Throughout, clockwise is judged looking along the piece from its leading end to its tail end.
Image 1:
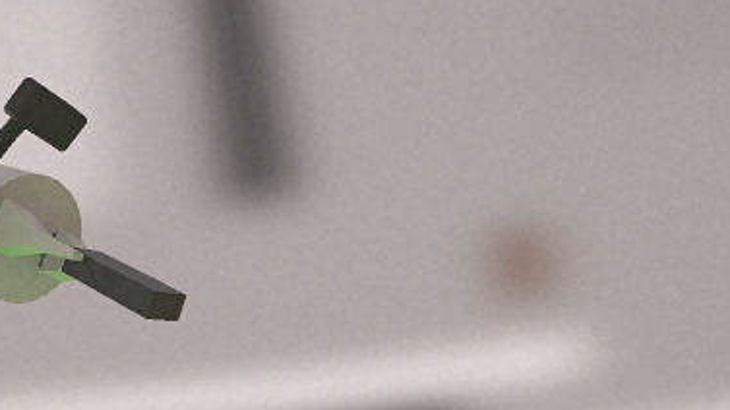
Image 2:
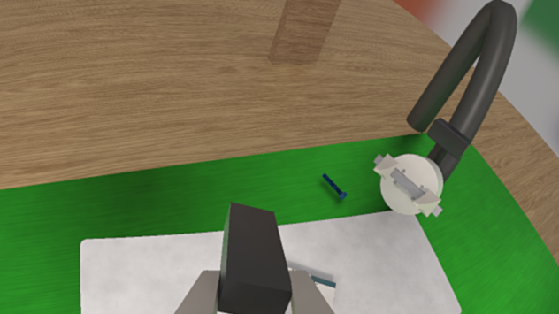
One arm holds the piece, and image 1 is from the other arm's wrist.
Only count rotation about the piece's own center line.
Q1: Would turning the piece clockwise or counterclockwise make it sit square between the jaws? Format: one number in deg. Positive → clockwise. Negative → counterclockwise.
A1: +15
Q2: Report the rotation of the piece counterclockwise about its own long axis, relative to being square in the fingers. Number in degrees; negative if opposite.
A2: +15
